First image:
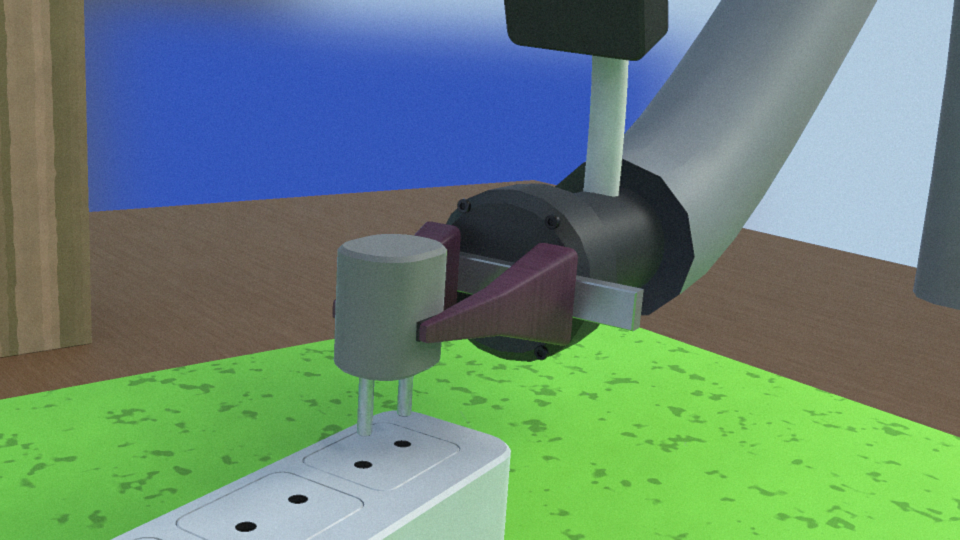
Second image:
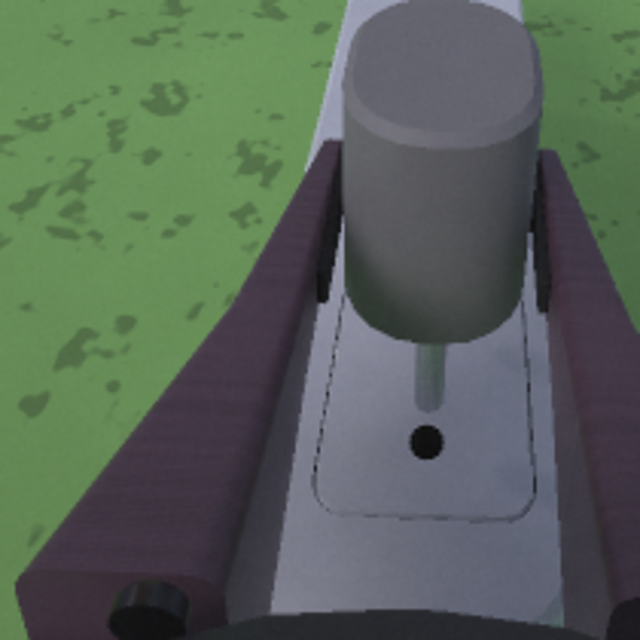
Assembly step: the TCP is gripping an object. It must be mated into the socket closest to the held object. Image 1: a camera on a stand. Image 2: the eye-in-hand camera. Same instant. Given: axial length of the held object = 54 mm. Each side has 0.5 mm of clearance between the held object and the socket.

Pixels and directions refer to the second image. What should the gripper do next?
It's lined up and straight, so guide it straight in.
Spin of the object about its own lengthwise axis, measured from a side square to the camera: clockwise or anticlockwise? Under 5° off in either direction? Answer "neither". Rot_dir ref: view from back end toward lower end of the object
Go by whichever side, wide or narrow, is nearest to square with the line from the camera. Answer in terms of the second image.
neither
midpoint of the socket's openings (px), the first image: (383, 454)
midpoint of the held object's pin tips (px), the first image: (384, 424)
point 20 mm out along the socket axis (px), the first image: (386, 389)
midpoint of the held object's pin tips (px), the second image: (431, 342)
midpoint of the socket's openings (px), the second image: (429, 383)
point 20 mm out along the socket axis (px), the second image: (433, 293)
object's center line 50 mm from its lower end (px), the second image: (443, 80)
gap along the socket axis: 9.4 mm
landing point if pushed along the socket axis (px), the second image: (429, 383)
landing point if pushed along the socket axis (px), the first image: (383, 454)
